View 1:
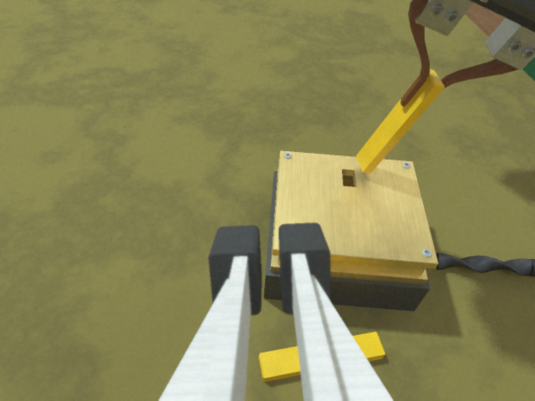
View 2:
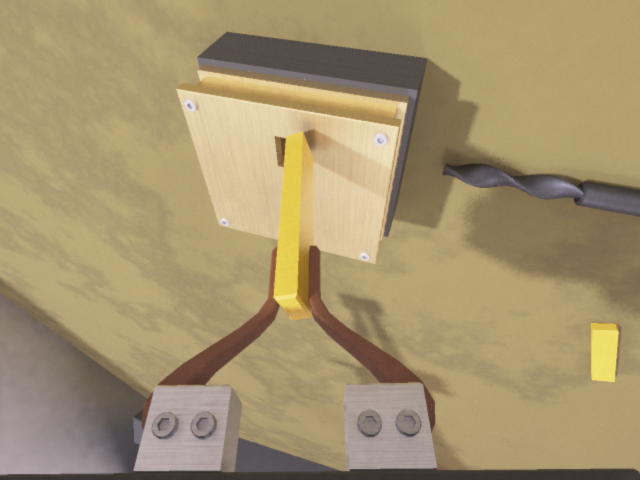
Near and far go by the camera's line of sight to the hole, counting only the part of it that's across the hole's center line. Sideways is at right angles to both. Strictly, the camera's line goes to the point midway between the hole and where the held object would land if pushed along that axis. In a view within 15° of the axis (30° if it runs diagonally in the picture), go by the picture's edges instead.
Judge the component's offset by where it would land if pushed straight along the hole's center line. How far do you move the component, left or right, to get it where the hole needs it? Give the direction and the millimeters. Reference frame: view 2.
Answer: 4 mm left

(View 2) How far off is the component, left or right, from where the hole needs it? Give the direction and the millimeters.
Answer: 4 mm right

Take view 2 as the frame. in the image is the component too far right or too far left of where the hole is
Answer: too far right

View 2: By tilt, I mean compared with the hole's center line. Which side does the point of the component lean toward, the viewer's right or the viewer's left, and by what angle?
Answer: The viewer's left, 17.0°

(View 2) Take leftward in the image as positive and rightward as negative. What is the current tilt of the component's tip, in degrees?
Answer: 17.0°

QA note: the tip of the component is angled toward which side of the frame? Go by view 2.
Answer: Left

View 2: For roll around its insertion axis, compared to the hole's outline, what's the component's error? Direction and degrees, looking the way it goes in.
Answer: Counterclockwise 16.0°

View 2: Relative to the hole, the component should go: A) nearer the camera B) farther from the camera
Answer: B

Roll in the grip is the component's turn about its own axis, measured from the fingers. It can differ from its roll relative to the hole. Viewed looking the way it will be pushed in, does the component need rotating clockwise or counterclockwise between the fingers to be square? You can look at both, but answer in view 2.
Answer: clockwise

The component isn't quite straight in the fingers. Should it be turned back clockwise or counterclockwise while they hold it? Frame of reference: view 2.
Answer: It should be turned back clockwise, 16.0 degrees.
